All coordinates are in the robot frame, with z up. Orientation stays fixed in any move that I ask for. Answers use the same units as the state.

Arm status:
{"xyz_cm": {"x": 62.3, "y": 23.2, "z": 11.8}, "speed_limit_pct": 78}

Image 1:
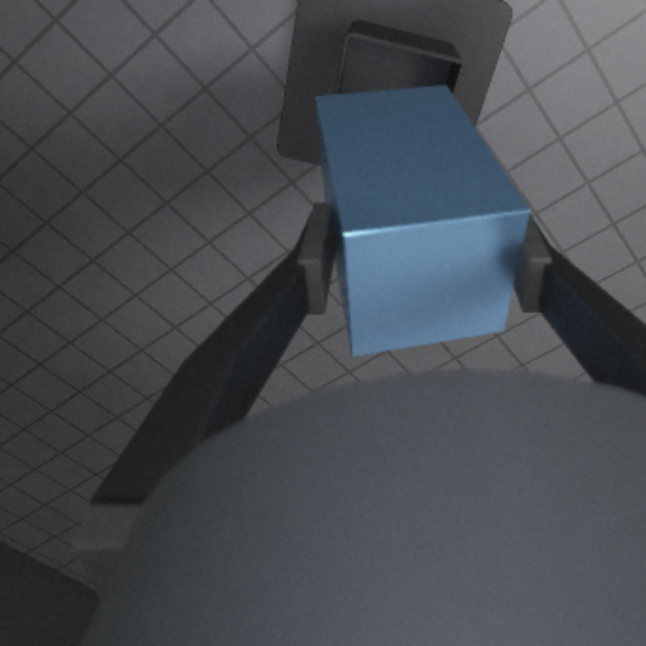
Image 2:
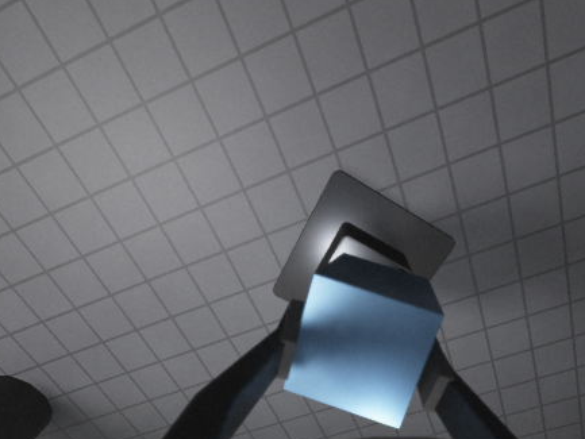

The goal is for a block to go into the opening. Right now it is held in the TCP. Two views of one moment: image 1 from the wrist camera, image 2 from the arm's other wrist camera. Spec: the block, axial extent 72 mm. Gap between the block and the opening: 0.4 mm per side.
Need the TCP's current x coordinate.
62.3
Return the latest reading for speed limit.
78%
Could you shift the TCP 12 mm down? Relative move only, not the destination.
{"x": 0.0, "y": 0.0, "z": -1.2}
